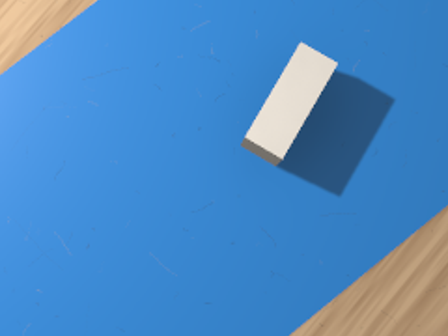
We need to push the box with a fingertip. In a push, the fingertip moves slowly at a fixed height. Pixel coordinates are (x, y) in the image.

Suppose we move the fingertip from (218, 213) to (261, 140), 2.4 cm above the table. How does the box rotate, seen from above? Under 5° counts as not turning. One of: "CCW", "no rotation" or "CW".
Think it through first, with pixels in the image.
In the image, it goes mostly up.
The center of mass is at (287, 105).
The push's line passes through the center of mass.
Pushing up, through the center of mass, slides it with almost no turn.
Answer: no rotation
